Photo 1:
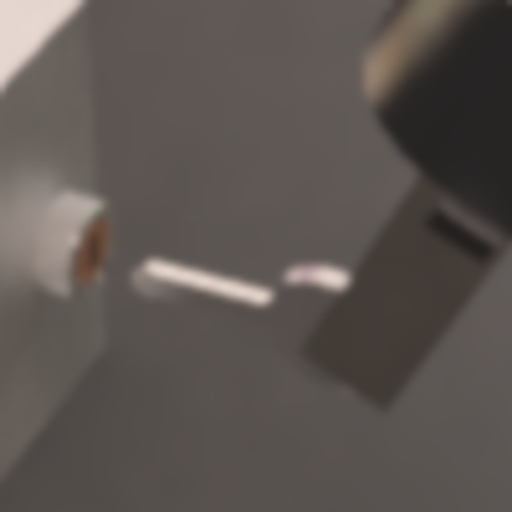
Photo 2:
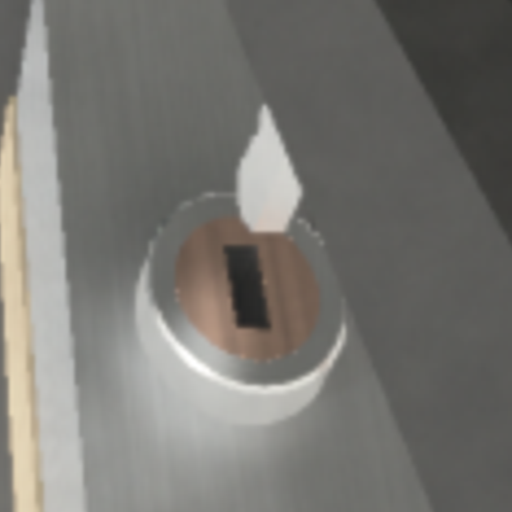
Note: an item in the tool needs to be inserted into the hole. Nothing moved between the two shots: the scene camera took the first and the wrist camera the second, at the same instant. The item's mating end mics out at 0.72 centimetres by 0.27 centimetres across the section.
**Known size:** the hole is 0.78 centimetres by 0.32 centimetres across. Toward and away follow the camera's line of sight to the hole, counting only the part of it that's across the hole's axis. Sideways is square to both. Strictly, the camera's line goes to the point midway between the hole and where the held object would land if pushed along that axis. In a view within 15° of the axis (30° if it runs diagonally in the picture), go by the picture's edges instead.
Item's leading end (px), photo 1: (135, 276)
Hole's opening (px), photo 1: (93, 251)
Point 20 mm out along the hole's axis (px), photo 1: (189, 280)
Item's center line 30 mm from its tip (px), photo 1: (280, 316)
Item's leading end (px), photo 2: (254, 206)
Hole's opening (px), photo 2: (246, 286)
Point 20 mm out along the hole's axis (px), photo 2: (286, 181)
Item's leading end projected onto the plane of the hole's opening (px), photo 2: (238, 250)
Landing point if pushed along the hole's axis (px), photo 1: (94, 264)
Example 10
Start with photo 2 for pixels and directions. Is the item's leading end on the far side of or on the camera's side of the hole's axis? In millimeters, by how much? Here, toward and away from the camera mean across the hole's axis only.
Far side, 3 mm
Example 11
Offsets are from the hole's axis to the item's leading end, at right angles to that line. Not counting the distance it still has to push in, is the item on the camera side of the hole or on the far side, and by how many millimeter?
On the far side, 3 mm.
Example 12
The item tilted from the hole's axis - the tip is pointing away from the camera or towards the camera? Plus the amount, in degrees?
Away, 2 deg
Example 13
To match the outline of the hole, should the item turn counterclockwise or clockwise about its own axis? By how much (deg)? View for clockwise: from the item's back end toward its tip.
Clockwise, 2 deg
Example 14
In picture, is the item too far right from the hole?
No
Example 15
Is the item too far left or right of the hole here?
left
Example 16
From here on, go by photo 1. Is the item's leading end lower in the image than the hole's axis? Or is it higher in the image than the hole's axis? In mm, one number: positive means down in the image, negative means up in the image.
2
